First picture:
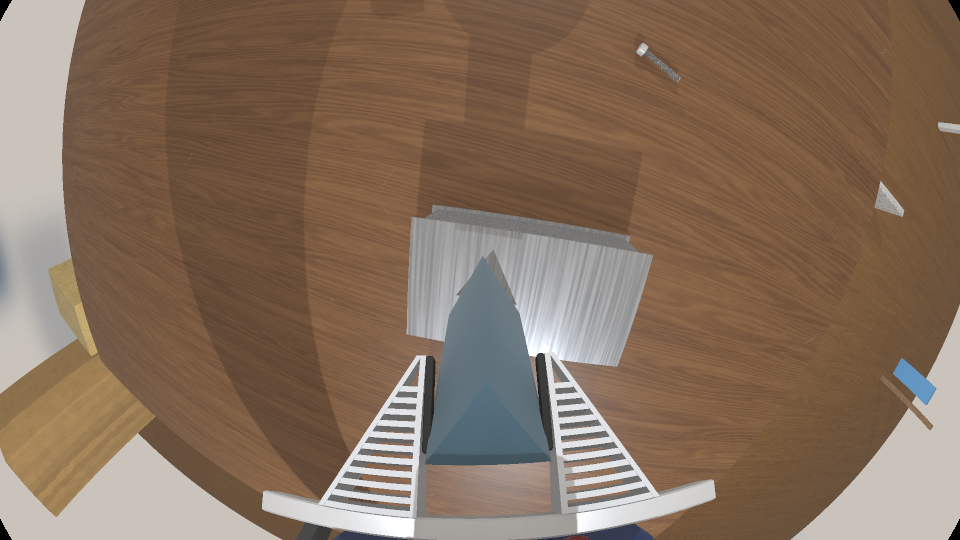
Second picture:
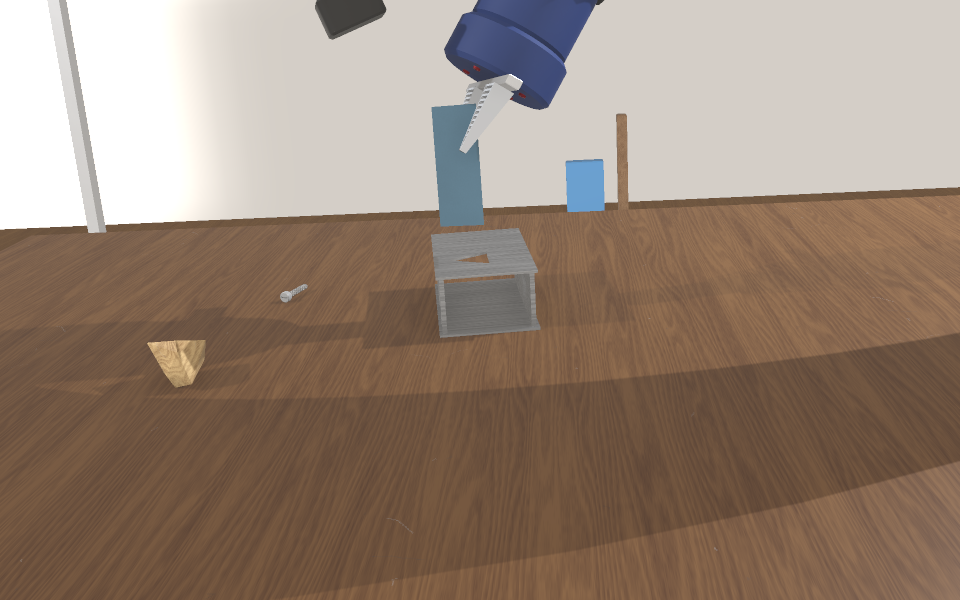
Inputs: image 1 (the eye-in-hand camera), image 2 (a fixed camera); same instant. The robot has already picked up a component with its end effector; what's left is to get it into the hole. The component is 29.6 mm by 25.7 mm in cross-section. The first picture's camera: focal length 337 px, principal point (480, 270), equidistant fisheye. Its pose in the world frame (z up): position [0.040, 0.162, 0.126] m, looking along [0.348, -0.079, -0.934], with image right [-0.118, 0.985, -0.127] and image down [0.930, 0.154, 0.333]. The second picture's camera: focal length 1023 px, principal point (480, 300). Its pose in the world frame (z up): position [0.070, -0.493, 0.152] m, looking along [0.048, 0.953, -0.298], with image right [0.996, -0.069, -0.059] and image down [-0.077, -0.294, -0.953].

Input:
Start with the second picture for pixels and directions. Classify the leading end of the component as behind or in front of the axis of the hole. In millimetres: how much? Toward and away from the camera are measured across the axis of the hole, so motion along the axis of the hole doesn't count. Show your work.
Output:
The second picture: tip at (466, 224), hole at (474, 258)
The first picture: tip at (483, 295), hole at (488, 283)
Let g be the gap along the axis, d the offset away from the second picture's camera, and s the offset to the right in the second picture
s ≈ -4.1 mm
In the second picture it looks 22.4 mm out along the axis: 0.97 g + 0.26 d = 22.4
In the first picture it looks -0.6 mm across the axis (right is positive): 1.0 d + 0.08 s = -0.6
Solving: g = 23.2 mm, d = -0.3 mm
Final answer: 0.3 mm in front
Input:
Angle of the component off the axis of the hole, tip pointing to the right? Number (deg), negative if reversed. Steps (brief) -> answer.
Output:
Tip at (466, 224)
50 mm back along its center line: (460, 146)
If it were straight, that would be at (461, 147)
The difference has a component of 0.6 px to the left
At about 1.57 px/mm, that's 0.6 / 1.57 = 0.4 mm
Its back end leans asin(0.4 / 50) = 0° that way
Final answer: 0
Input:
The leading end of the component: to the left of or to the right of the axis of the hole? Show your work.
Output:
Tip at (466, 224), hole at (474, 258)
Gap along the axis ≈ 23.2 mm
Pushed straight in, it lands at (468, 258)
Its miss has a component of 6.3 px to the left
Scale that way ≈ 1.53 px/mm
Offset = 6.3 / 1.53 = 4.1 mm
Final answer: Left
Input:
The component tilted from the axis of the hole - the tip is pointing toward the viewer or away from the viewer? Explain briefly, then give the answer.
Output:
If it were straight, the component would be seen about 77° from end-on
It's seen about 84° from end-on
Its back end leans 84 - 77 = 7° away from the viewer, so its tip points toward the viewer
Final answer: Toward
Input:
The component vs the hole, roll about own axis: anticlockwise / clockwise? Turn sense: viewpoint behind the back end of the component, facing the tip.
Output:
Anticlockwise
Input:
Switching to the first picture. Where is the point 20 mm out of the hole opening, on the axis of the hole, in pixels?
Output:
(483, 301)
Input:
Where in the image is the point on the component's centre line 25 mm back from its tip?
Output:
(484, 326)
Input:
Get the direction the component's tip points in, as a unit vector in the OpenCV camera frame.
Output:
[0.00, -0.35, 0.94]
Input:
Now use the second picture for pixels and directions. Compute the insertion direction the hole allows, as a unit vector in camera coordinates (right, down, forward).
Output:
[0.06, 0.95, 0.30]
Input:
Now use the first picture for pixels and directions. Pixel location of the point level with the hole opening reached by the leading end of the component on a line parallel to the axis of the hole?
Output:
(489, 275)
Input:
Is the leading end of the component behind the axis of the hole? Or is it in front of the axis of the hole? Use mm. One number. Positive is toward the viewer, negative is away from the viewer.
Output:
4.1
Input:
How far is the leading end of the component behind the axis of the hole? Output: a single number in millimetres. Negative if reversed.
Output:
-4.1
